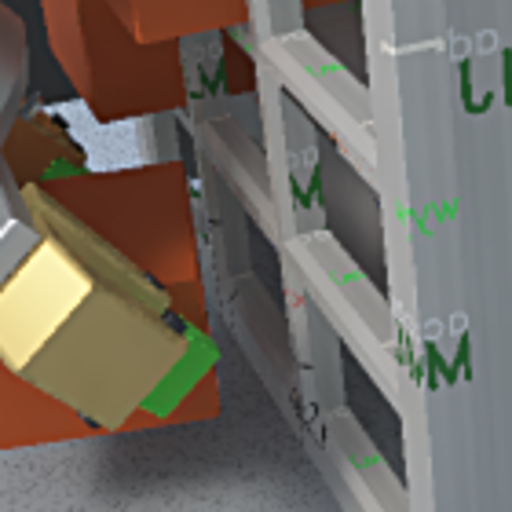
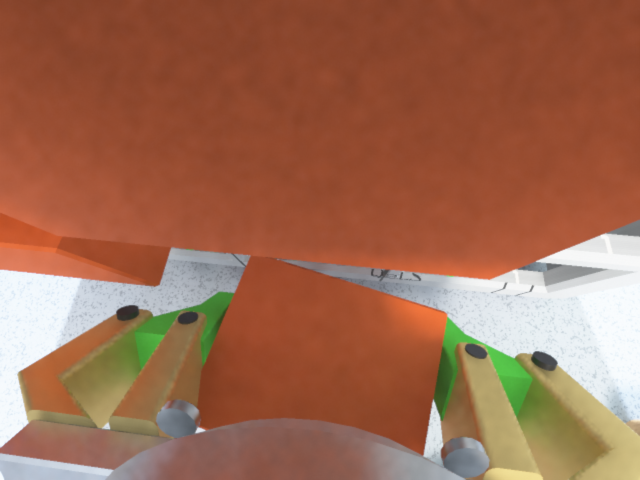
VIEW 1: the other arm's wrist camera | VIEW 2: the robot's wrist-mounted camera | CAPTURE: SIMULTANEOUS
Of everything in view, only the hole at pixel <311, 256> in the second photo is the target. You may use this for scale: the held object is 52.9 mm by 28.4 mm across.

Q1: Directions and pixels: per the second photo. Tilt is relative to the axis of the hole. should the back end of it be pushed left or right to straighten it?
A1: right

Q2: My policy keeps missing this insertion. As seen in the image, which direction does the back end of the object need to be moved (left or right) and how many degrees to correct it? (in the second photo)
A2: Right, 12 degrees

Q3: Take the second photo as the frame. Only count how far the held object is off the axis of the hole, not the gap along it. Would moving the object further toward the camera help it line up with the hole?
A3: No

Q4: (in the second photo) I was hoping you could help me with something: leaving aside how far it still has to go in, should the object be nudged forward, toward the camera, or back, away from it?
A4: back

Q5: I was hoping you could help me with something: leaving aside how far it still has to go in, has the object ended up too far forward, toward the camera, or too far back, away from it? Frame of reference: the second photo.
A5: forward

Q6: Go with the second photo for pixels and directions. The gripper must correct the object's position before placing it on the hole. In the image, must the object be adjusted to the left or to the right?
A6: To the left

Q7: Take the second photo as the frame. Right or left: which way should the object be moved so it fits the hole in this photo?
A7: left

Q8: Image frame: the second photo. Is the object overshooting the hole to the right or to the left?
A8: right
